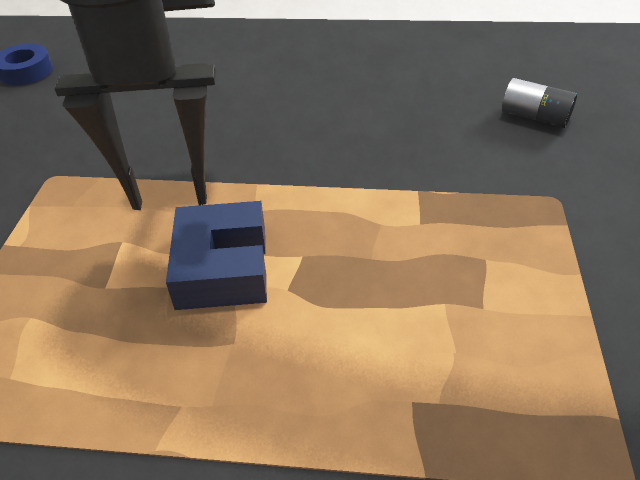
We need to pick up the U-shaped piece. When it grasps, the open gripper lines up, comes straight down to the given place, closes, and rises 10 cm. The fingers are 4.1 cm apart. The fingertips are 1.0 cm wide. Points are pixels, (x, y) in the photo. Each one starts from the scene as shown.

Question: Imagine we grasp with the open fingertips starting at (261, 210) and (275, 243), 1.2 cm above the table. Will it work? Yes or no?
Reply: No

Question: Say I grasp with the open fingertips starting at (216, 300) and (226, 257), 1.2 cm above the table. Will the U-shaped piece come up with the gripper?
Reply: Yes

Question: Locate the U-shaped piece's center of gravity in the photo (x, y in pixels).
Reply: (216, 253)

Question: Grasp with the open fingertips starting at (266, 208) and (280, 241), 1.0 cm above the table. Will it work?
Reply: No.

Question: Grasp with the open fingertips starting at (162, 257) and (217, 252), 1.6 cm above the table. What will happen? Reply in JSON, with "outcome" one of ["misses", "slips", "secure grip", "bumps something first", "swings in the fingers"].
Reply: {"outcome": "secure grip"}

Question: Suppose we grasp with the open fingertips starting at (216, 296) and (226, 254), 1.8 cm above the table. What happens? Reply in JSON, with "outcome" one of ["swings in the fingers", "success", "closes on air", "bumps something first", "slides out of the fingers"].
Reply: {"outcome": "success"}

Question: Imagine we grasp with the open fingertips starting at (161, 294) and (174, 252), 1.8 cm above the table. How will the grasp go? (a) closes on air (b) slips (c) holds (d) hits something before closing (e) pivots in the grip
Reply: d

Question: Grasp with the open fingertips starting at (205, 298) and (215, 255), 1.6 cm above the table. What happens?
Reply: A finger hits the U-shaped piece on the way in.

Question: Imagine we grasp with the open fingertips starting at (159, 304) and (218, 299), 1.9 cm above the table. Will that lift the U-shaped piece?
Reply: No.

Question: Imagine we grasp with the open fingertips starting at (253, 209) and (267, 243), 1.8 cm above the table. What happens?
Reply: It's held firmly, and lifts cleanly.

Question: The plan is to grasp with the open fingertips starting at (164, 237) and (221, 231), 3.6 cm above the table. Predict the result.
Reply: The fingers miss it, and close on air.
